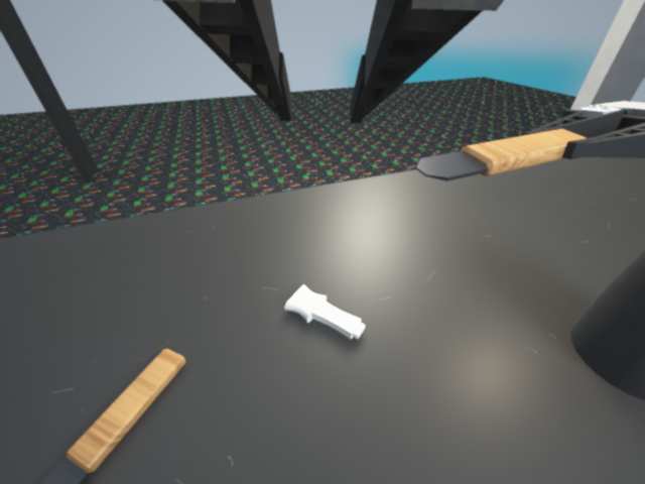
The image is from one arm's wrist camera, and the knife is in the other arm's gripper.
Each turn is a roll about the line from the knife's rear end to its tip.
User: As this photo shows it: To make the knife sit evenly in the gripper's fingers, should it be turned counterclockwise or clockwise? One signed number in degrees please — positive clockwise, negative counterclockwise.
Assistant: -11
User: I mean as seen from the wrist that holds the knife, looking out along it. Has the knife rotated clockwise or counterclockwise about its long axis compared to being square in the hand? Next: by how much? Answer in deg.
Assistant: Counterclockwise, 11°
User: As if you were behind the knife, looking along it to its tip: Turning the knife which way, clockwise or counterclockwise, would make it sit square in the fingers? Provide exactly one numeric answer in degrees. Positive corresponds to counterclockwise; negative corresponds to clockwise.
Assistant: -11
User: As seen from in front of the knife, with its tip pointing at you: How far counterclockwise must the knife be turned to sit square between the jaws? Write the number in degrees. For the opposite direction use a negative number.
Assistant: +11
